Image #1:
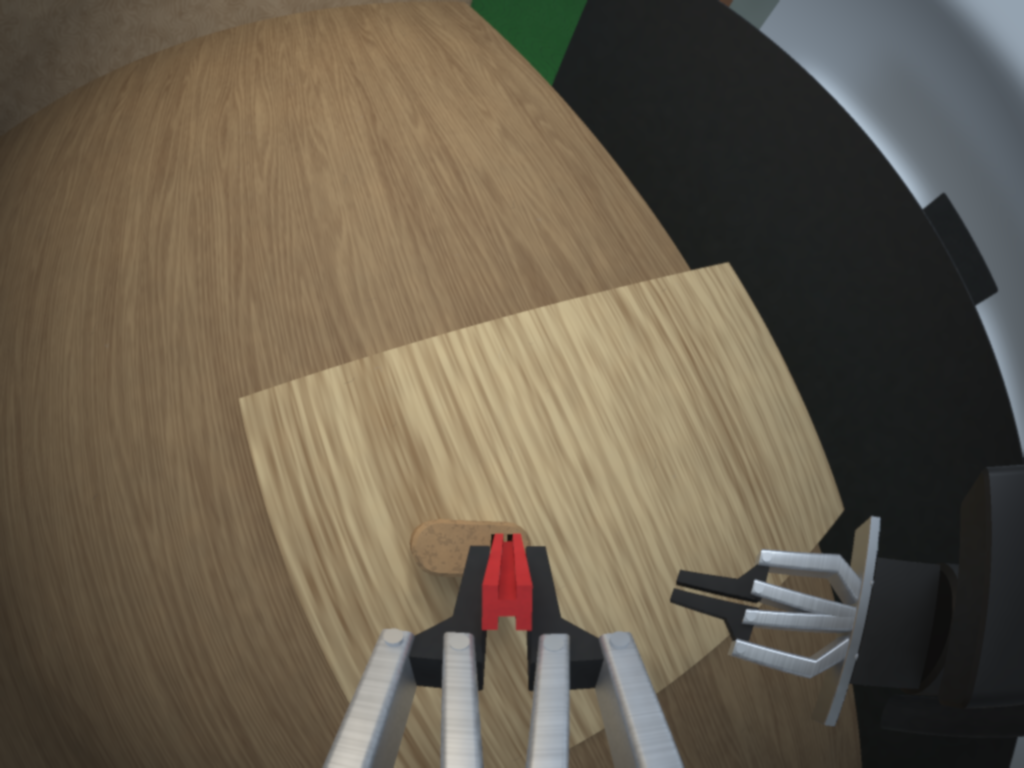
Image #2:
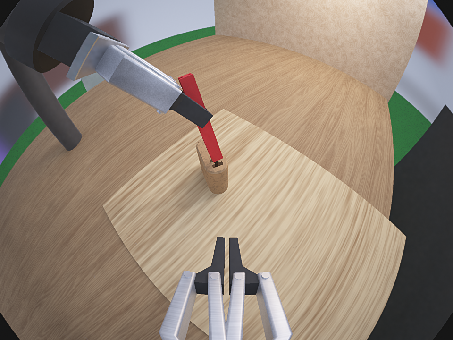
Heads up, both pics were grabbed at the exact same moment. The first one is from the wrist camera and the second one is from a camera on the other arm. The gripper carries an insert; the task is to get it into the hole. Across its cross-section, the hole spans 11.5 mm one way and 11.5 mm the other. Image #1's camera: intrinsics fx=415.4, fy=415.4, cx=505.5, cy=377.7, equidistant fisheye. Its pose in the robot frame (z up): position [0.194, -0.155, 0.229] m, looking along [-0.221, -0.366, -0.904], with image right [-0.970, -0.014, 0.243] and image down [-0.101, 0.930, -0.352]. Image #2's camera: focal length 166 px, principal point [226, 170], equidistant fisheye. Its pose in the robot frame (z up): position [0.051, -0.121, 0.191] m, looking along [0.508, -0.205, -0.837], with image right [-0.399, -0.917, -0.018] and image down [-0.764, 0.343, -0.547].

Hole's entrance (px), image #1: [503, 546]
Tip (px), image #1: [507, 545]
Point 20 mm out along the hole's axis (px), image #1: [515, 548]
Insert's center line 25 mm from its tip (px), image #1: [507, 557]
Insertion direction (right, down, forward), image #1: [-0.24, 0.35, 0.90]
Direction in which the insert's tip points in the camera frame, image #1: [0.01, 0.24, 0.97]
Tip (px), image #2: [216, 157]
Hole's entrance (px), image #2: [216, 162]
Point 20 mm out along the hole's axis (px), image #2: [215, 149]
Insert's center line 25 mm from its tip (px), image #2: [209, 138]
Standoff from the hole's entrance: 7.5 mm
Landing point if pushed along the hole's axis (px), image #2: [217, 161]
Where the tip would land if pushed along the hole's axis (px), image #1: [503, 545]

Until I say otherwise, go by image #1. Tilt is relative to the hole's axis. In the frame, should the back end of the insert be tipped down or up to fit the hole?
up

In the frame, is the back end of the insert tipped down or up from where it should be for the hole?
down

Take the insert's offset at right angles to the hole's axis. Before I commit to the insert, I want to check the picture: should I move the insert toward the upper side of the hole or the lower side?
Move it toward the lower side in the picture.

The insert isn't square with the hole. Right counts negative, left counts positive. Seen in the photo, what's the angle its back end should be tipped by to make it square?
-14°

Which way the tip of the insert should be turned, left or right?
It should be turned to the left.

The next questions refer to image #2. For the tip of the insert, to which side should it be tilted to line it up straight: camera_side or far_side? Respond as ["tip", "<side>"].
["tip", "far_side"]

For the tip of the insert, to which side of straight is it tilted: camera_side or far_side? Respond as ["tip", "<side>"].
["tip", "camera_side"]

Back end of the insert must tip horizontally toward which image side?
Right

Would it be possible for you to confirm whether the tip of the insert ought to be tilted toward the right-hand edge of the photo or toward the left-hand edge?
It ought to be tilted toward the left-hand edge.
